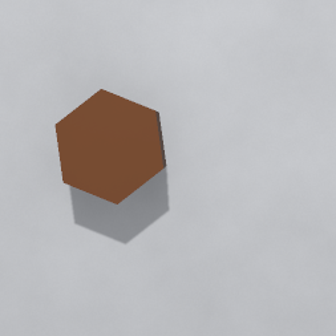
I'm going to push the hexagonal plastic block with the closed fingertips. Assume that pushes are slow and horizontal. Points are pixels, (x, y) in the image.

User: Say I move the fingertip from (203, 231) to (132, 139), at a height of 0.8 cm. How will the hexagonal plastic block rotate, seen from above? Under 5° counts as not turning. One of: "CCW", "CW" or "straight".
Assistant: CCW

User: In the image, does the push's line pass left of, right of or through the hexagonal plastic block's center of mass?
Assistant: Right of it

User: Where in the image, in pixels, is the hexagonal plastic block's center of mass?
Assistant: (112, 146)
